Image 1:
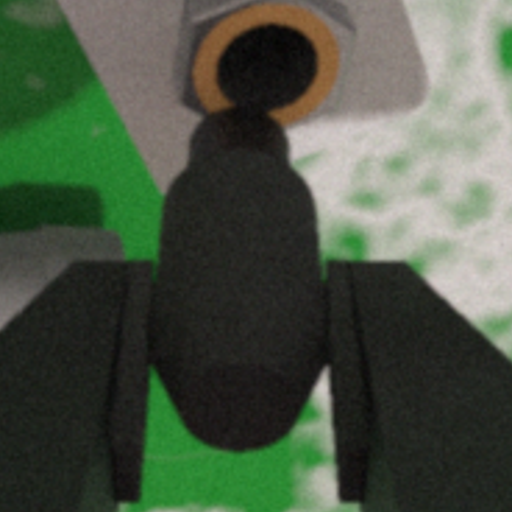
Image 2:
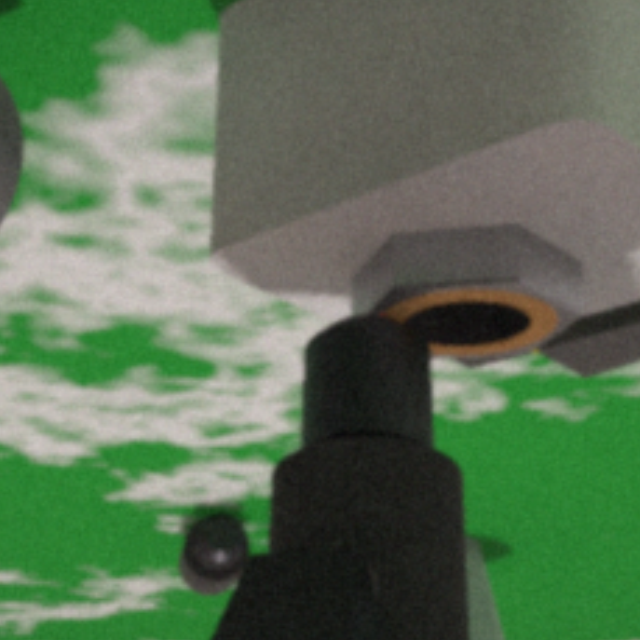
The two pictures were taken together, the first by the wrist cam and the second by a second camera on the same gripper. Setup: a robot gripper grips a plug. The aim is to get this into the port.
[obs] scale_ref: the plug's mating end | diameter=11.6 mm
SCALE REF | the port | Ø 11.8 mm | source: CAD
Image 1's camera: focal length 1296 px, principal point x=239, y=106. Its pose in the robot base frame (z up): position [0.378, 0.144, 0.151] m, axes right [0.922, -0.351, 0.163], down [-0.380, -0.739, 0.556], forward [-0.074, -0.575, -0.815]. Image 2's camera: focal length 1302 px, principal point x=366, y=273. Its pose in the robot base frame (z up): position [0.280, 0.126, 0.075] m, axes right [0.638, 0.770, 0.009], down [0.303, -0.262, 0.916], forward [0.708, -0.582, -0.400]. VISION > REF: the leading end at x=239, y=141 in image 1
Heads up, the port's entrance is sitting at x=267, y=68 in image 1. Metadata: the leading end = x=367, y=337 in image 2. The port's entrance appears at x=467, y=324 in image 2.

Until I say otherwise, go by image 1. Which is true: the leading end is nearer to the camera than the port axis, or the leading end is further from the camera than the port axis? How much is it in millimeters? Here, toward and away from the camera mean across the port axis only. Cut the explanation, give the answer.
further, 7.4 mm
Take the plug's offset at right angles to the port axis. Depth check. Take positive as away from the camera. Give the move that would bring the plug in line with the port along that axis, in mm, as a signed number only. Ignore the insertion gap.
-7.4
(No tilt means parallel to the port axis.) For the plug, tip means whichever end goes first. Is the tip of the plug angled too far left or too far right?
Too far right
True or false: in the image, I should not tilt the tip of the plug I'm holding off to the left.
False
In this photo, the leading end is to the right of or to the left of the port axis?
left
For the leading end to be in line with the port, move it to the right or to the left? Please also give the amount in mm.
right, 5.4 mm
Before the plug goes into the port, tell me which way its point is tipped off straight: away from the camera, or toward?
Away
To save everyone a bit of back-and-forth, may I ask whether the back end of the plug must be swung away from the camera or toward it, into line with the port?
Away
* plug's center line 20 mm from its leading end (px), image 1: x=239, y=251
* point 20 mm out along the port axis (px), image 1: x=304, y=177
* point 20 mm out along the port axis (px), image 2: x=476, y=541
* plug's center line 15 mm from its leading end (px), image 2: x=367, y=490
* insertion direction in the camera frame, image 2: [-0.01, -0.92, 0.40]
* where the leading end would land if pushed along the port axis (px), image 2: x=367, y=323
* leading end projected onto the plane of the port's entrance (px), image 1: x=237, y=134
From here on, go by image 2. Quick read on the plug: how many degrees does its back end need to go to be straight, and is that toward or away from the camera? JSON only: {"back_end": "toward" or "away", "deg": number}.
{"back_end": "away", "deg": 10}
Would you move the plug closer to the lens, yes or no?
No
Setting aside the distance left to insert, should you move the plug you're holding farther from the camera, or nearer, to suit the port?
Farther
